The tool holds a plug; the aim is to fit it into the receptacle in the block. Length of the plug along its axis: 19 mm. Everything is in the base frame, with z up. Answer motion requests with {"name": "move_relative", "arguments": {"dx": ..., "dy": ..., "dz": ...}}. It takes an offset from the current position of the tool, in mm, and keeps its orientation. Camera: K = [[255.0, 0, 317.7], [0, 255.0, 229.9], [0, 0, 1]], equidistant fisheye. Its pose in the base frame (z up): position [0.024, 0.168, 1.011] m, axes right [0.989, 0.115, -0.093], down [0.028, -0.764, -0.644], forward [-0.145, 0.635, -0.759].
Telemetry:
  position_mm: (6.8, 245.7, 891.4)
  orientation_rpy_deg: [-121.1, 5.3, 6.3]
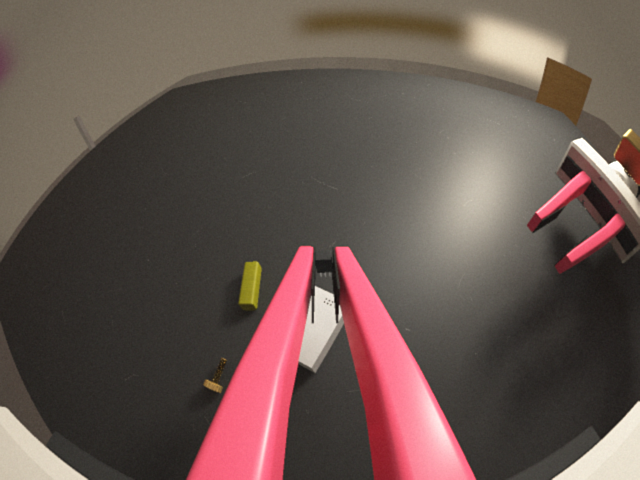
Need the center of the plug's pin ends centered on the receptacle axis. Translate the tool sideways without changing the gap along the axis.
{"name": "move_relative", "arguments": {"dx": -0.6, "dy": -0.8, "dz": 0.0}}
